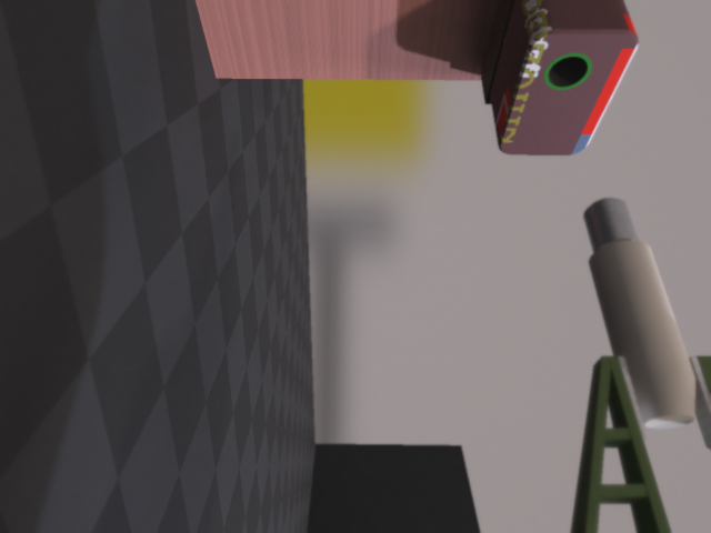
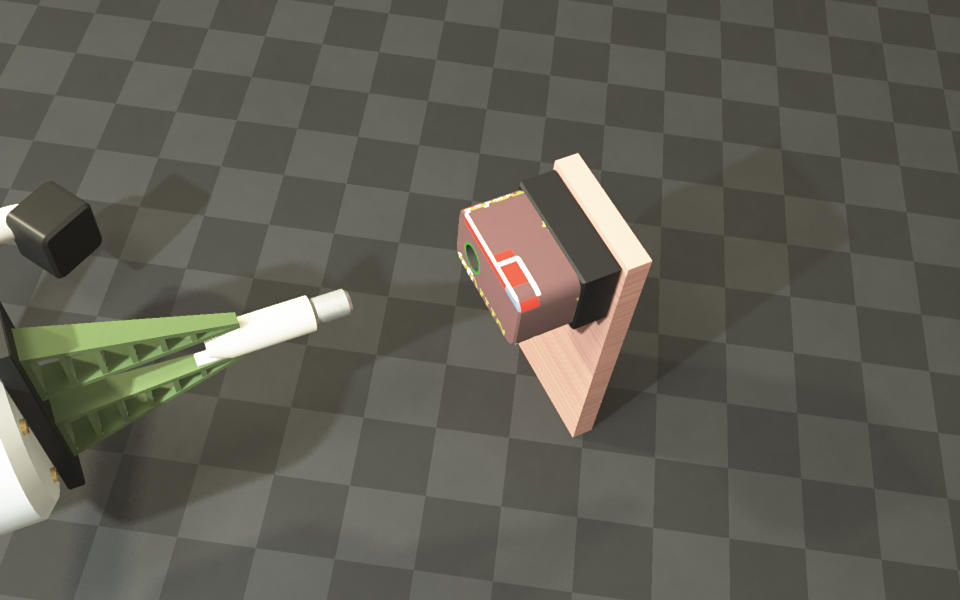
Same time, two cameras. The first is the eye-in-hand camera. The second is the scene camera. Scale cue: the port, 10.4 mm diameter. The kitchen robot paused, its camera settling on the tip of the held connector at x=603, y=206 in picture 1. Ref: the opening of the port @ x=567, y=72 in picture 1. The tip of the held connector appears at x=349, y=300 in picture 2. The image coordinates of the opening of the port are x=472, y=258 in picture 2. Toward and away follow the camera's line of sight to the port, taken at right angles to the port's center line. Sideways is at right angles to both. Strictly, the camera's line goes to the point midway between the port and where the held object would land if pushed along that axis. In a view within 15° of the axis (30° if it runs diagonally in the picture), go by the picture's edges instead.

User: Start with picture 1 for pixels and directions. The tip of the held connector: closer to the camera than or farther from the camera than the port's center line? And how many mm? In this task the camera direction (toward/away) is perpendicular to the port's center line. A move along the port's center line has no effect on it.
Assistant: closer, 0.9 mm
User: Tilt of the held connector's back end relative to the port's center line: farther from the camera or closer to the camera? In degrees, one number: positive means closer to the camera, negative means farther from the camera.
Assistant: 1
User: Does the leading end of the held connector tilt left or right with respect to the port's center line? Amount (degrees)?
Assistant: left, 1°
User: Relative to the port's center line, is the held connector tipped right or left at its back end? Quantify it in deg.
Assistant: right, 1°
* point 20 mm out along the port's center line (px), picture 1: x=582, y=124
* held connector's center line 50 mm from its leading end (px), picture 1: x=668, y=420
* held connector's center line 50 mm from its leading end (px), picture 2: x=207, y=346
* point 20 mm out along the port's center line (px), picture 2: x=421, y=276
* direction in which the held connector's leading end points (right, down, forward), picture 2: [0.91, -0.30, 0.29]
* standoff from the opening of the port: 46.9 mm
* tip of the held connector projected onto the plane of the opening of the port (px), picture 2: x=471, y=257
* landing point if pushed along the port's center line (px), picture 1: x=566, y=69
